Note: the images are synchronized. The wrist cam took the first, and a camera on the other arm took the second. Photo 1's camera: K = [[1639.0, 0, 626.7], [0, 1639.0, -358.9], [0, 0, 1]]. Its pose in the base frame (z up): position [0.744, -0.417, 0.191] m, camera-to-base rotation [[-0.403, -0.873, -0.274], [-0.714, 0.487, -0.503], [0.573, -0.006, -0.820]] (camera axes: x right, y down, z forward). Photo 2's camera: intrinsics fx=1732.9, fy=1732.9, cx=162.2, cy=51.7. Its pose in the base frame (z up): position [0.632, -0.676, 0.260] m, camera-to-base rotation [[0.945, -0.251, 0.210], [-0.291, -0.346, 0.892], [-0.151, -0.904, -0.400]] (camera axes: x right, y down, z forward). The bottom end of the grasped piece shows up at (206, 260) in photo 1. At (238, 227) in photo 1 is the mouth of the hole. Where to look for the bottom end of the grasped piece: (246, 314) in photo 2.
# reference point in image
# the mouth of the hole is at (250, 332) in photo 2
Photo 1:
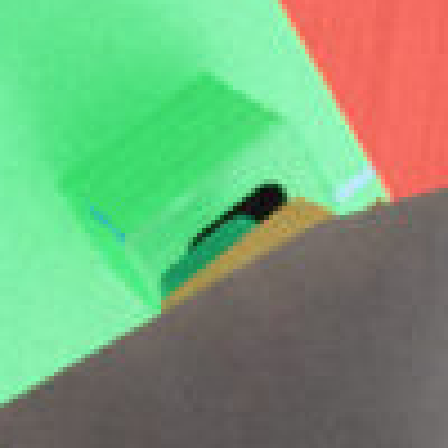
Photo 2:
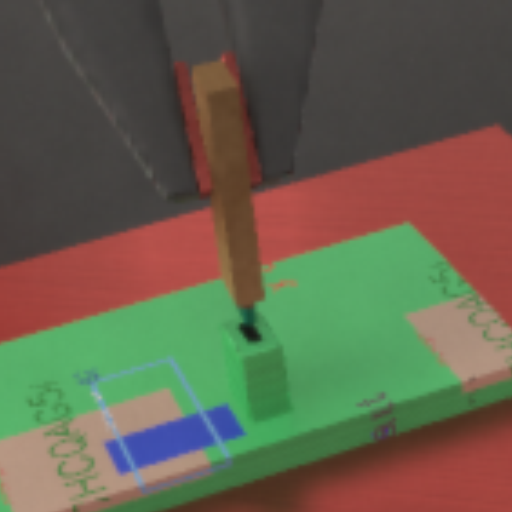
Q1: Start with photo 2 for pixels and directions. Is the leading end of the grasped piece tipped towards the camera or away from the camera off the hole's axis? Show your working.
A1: Leading end at (246, 314)
30 mm back along its center line: (226, 167)
If it were straight, that would be at (222, 160)
The difference has a component of 6.8 px towards the camera
At about 2.83 px/mm, that's 6.8 / 2.83 = 2.4 mm
Its rear end leans asin(2.4 / 30) = 5° that way, so its leading end points away from the camera
Answer: away
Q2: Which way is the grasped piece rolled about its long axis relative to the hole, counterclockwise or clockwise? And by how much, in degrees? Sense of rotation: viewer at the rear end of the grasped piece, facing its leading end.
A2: 3 deg clockwise
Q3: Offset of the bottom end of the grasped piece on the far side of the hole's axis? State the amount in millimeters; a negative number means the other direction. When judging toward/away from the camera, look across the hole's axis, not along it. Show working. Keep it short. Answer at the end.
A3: Photo 2: leading end at (246, 314), hole at (250, 332)
Photo 1: leading end at (206, 260), hole at (238, 227)
Let g be the gap along the axis, d the offset away from photo 2's camera, and s the offset to the right in photo 2
s ≈ -0.1 mm
In photo 2 it looks 3.1 mm out along the axis: 0.84 g + 0.55 d = 3.1
In photo 1 it looks 2.4 mm across the axis (down is positive): 0.84 d - 0.54 s = 2.4
Solving: g = 1.9 mm, d = 2.8 mm
Answer: 2.8
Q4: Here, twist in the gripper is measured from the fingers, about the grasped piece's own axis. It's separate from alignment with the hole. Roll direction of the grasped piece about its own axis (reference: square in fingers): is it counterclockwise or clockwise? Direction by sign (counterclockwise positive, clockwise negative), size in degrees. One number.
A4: 6
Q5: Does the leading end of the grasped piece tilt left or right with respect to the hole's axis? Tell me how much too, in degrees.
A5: 1 deg left
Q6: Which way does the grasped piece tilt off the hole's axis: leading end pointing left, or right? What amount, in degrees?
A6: 1 deg left
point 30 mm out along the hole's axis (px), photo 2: (226, 178)
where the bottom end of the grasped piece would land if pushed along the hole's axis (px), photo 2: (248, 323)
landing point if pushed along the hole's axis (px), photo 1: (194, 250)
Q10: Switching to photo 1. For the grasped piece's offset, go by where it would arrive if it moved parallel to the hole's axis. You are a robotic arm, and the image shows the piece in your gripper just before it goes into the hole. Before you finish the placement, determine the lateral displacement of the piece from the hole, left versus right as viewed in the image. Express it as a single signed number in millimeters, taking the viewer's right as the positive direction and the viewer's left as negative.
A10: -2.7 mm
